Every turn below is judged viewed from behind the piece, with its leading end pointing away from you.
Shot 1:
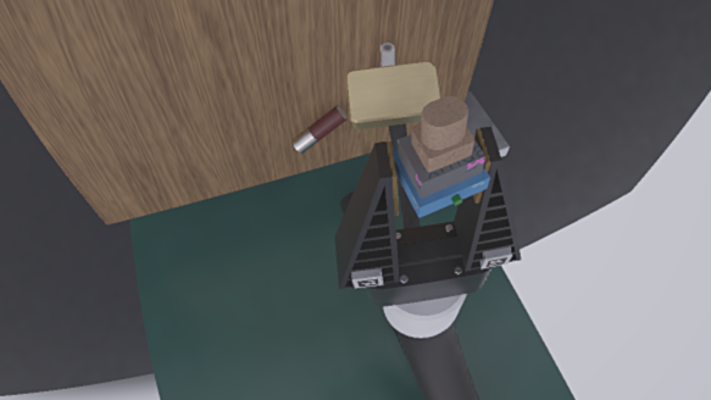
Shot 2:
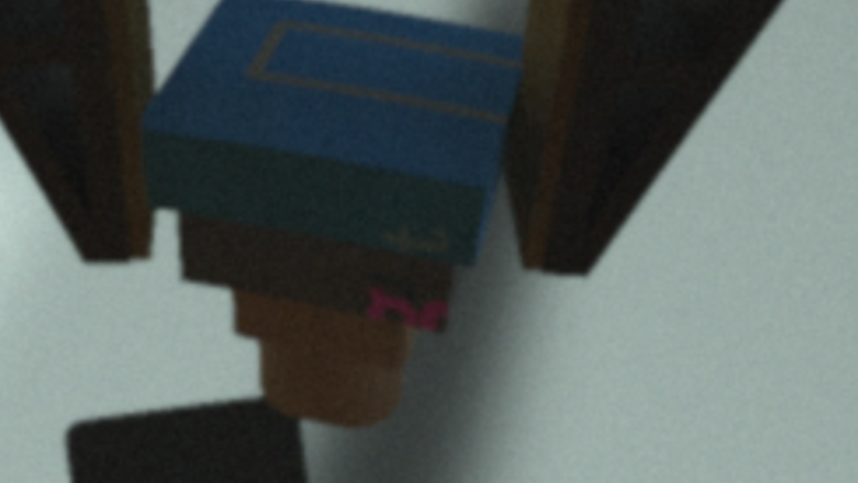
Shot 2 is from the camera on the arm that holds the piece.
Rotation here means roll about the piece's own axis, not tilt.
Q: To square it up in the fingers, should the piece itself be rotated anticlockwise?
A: Yes

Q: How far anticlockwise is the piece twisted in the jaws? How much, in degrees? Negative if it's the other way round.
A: -15

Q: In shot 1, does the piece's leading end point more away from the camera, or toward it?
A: Toward
